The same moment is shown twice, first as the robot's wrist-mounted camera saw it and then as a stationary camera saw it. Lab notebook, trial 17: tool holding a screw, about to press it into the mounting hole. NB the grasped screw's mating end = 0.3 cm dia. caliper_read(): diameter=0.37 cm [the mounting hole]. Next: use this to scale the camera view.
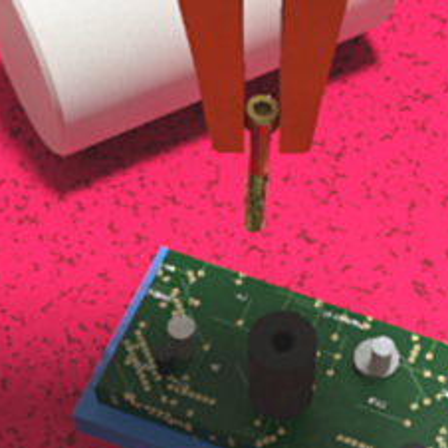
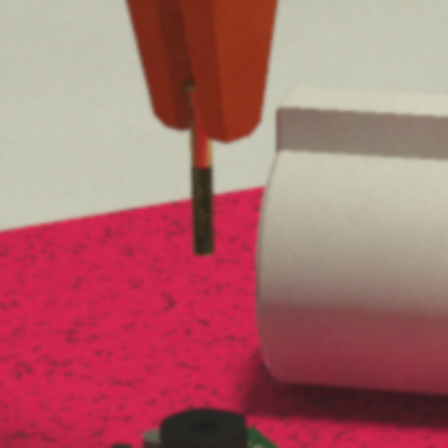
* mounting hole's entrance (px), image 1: (283, 340)
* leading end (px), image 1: (253, 225)
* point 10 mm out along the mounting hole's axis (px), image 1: (284, 302)
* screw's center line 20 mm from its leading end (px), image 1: (261, 125)
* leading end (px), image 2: (203, 252)
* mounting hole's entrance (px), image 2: (203, 424)
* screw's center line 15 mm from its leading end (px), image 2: (201, 142)
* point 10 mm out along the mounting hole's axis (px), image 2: (201, 351)
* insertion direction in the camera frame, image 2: [0.01, 0.92, 0.39]
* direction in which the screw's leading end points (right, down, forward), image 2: [-0.01, 0.89, 0.45]
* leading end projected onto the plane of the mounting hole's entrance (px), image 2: (208, 402)
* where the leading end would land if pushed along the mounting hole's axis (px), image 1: (253, 310)
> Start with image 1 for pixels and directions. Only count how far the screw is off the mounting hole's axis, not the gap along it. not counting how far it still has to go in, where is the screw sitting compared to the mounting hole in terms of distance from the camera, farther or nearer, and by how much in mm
farther, 5.7 mm
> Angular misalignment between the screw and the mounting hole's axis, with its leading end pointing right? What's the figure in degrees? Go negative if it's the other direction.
-3
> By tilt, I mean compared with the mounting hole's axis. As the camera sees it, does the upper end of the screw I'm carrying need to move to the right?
No
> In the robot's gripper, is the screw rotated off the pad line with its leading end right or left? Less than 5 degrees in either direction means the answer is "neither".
neither
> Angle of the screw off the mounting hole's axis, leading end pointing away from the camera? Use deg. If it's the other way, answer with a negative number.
+2
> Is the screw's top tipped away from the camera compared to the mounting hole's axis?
no
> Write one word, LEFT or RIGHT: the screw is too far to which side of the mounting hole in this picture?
LEFT
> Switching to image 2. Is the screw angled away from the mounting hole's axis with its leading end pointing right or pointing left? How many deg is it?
left, 1 degree
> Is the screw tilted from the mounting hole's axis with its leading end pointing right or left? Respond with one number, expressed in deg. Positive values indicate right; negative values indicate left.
-1
